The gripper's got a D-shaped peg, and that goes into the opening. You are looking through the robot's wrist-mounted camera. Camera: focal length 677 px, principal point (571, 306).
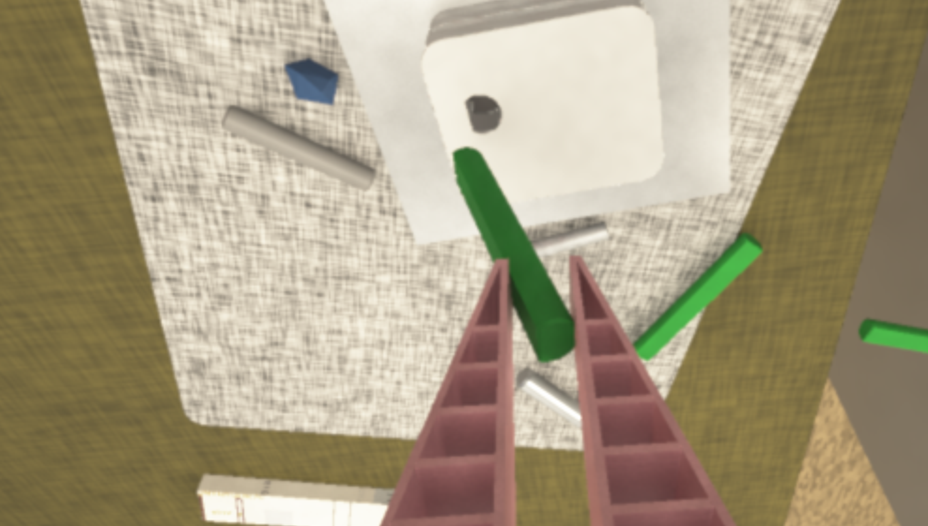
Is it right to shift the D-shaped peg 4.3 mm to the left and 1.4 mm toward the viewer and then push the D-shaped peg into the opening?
No. That move goes the wrong way. Swing the D-shaped peg's tail end 15 degrees to the left and 4 degrees away from the viewer, pivoting on its tip. Turn it 8 degrees anticlockwise, as seen from its tail end. Move the D-shaped peg 4.3 mm to the right and 1.4 mm toward the viewer. Then push it straight in.
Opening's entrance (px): (481, 114)
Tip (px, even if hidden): (464, 164)
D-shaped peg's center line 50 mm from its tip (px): (503, 241)
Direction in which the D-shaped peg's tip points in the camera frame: [-0.34, -0.60, 0.72]
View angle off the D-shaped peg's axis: 29 degrees
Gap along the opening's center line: 37.4 mm
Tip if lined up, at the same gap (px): (477, 162)
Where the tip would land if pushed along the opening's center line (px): (469, 116)
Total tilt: 16 degrees
